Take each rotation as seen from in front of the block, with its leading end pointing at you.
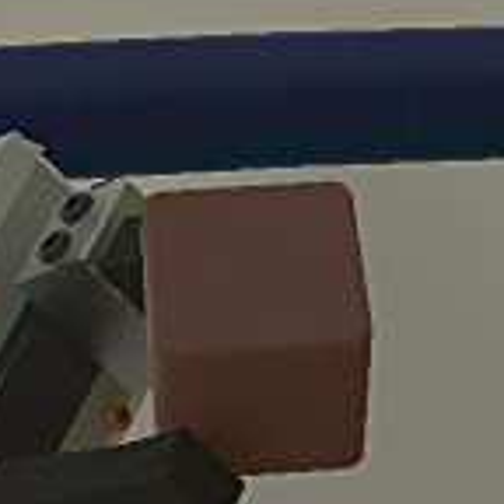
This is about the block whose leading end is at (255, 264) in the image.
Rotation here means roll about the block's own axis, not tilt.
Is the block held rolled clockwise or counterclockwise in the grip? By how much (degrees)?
27.1 degrees counterclockwise
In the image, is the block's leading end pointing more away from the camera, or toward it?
Toward
